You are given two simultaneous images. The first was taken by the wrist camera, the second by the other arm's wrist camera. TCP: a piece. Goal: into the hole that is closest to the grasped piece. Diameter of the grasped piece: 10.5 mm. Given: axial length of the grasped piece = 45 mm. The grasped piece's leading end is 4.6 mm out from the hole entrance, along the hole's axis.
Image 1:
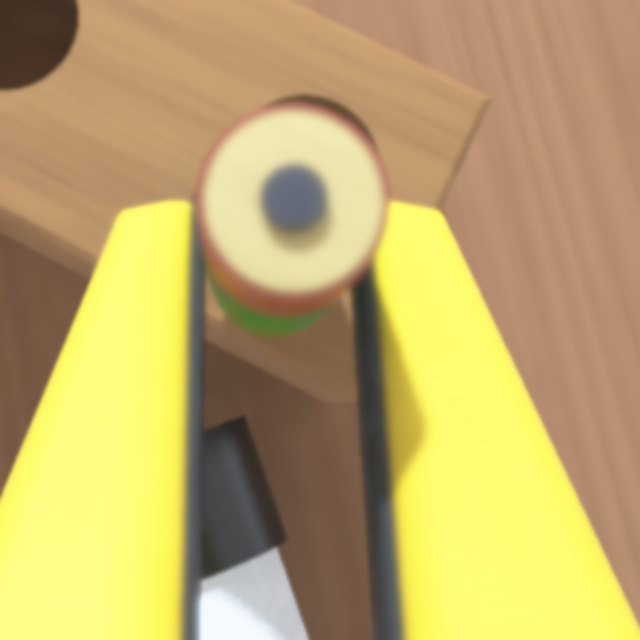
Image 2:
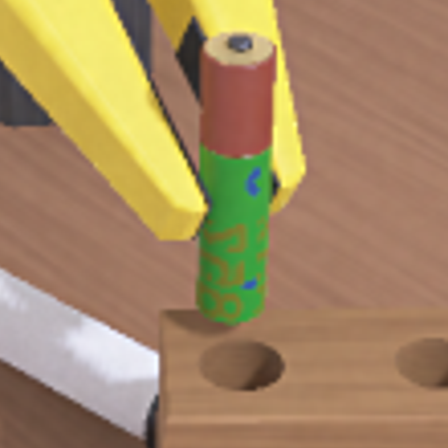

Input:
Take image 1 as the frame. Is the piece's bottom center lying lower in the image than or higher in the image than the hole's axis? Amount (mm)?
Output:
8.7 mm lower
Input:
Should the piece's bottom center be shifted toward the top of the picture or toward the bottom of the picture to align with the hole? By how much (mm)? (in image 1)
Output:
8.7 mm up
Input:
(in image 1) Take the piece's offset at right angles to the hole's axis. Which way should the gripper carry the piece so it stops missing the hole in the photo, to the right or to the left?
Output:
It should carry it to the right.
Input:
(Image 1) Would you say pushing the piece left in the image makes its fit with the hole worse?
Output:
Yes
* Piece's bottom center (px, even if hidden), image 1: [273, 269]
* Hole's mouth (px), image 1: [305, 169]
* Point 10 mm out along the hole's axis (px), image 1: [311, 150]
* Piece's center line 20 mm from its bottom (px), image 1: [280, 244]
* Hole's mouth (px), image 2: [241, 365]
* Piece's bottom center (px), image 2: [230, 304]
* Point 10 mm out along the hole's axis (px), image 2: [243, 310]
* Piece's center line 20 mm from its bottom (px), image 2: [234, 193]
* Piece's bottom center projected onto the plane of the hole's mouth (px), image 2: [229, 329]
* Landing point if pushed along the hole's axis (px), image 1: [271, 273]
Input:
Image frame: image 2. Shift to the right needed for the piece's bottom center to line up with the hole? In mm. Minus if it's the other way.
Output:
2.0
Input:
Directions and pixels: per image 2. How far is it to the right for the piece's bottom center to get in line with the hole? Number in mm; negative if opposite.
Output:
2.0
